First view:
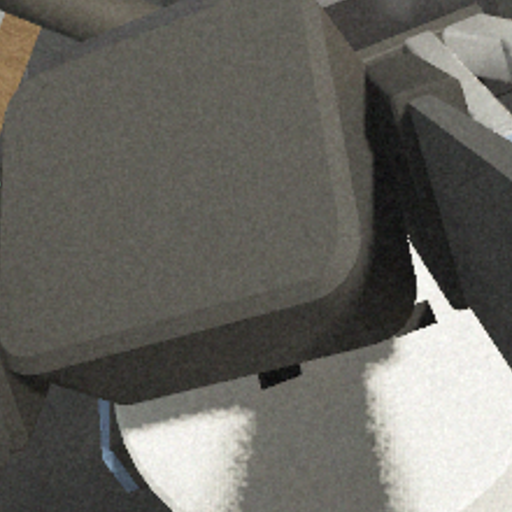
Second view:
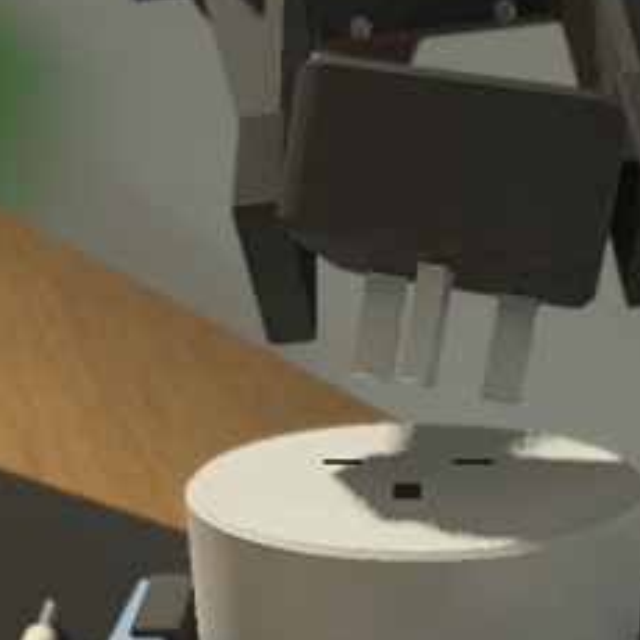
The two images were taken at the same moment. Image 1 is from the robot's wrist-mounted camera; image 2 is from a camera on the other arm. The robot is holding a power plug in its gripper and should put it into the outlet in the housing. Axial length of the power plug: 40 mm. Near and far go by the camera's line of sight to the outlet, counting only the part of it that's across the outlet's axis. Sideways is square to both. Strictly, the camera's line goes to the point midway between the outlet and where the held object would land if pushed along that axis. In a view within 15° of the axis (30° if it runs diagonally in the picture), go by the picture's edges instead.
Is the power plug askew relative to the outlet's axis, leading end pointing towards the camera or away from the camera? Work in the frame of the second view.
towards
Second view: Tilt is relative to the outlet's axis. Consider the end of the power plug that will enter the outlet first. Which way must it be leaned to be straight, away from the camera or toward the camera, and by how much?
Away from the camera, 12°
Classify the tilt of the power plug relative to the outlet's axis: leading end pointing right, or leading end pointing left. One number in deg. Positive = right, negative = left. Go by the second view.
-10
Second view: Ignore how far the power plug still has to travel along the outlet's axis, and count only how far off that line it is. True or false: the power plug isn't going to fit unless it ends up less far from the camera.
True
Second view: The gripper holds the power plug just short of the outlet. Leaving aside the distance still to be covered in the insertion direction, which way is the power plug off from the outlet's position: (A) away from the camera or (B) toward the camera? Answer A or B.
A
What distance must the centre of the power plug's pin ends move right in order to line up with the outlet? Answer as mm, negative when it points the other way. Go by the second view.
-3
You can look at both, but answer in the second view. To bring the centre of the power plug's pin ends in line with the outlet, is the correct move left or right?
left
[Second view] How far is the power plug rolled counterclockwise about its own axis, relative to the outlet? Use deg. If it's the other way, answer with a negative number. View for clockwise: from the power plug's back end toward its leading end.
-11
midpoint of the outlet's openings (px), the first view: (328, 293)
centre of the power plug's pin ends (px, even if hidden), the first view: (290, 264)
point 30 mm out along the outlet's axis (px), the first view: (271, 183)
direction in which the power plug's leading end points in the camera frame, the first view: [0.42, 0.46, 0.78]
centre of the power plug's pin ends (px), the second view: (425, 387)
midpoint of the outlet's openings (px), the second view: (407, 477)
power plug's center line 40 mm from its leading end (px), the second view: (472, 118)
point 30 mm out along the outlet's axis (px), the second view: (406, 281)
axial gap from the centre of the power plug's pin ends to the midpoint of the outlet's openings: 14 mm
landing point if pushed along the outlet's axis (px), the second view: (425, 473)
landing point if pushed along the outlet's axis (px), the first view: (315, 311)
